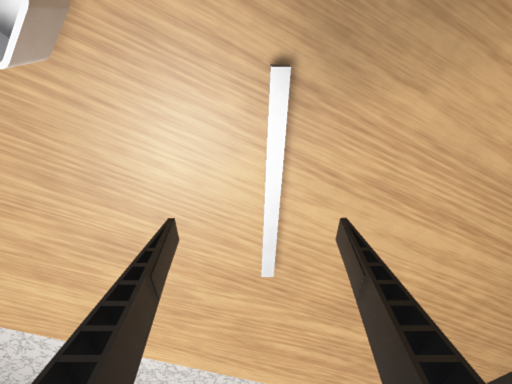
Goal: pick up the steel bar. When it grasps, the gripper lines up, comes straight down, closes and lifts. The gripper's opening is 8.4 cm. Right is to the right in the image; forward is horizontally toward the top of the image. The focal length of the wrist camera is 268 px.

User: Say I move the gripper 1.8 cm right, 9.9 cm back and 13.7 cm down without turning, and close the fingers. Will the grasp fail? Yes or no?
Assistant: No

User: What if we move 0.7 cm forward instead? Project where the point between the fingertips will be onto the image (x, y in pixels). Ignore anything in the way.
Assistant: [257, 219]
